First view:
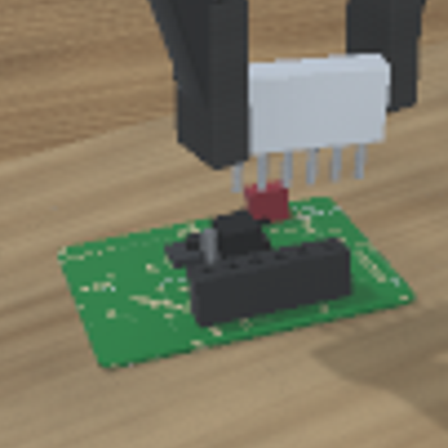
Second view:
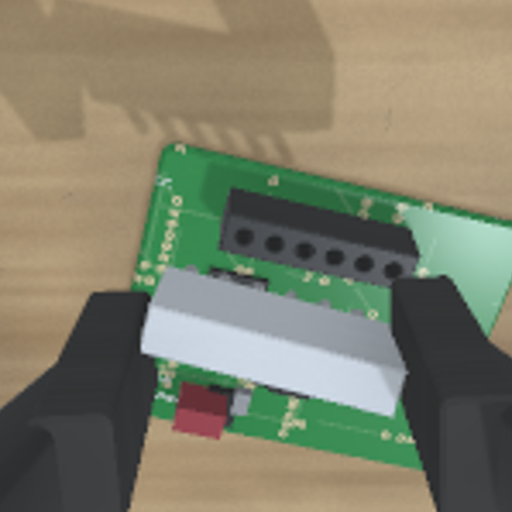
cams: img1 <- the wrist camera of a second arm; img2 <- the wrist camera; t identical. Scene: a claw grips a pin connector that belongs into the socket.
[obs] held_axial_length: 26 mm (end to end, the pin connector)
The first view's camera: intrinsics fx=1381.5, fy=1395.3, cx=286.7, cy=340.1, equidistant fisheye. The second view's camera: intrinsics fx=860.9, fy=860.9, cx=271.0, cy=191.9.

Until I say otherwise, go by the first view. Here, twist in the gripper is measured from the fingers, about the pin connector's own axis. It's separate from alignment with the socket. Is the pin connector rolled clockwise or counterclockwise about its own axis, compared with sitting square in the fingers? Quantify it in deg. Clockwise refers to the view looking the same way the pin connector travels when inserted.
clockwise, 18 degrees
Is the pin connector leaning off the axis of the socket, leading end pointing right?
no
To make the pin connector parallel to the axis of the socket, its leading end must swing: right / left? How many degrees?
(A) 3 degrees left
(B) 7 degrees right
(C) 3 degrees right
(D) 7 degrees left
B
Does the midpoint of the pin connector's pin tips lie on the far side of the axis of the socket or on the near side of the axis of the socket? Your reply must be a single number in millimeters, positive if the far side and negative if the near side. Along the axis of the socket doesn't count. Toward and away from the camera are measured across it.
2.8
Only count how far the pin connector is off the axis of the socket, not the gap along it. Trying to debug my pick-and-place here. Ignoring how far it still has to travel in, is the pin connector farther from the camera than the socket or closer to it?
Farther
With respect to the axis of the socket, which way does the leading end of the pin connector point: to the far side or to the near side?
far side
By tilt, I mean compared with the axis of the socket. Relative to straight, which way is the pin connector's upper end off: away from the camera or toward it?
Its upper end is off toward the camera.
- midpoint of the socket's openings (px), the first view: (268, 257)
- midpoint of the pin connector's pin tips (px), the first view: (298, 183)
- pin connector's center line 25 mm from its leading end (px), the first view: (307, 72)
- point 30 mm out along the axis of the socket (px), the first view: (256, 116)
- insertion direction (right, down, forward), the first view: [0.07, 0.87, 0.49]
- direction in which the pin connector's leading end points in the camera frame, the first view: [-0.06, 0.77, 0.63]
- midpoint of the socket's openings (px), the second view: (319, 254)
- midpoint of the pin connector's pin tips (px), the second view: (274, 293)
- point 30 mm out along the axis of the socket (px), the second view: (333, 361)
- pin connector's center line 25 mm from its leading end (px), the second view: (272, 358)
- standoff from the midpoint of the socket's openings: 14.3 mm
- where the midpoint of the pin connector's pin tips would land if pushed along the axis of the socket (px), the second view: (273, 248)
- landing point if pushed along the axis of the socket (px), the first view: (303, 248)
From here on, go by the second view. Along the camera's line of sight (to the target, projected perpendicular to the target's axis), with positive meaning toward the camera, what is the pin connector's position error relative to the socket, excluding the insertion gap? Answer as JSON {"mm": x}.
{"mm": 1.8}
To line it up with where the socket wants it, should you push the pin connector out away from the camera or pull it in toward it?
Push out
